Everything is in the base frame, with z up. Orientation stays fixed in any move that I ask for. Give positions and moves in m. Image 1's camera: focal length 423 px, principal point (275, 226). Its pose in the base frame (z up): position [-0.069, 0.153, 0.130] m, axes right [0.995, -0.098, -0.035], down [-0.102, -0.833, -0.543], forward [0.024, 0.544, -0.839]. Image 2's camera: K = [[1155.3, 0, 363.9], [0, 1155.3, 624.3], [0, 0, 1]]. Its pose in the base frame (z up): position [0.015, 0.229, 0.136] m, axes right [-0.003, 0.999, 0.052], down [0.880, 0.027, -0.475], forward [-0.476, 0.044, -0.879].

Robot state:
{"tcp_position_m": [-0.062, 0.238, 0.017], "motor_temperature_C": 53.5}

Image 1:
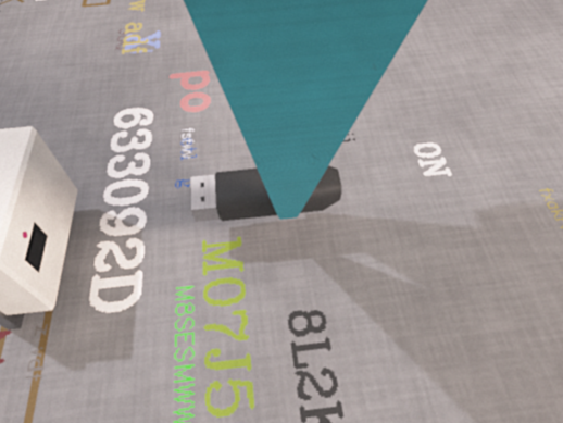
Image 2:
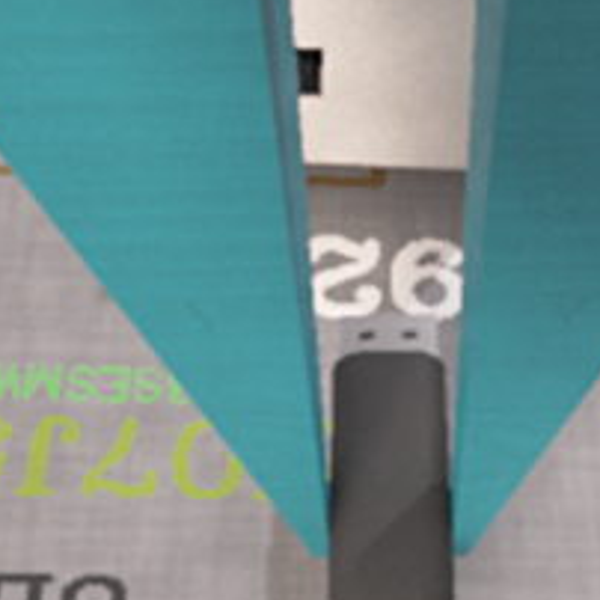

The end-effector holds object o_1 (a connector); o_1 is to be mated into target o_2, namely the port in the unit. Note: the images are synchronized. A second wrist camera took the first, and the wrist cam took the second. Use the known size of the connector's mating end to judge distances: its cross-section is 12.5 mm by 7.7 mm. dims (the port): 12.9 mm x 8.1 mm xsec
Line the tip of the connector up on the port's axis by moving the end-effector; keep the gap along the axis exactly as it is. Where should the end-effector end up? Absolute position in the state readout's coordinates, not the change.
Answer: [-0.062, 0.222, 0.023]
